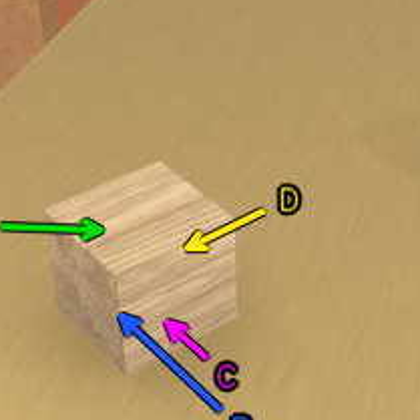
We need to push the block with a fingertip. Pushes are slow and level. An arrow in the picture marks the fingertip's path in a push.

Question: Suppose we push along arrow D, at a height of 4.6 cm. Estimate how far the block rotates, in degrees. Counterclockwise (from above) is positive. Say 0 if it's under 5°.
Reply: -28
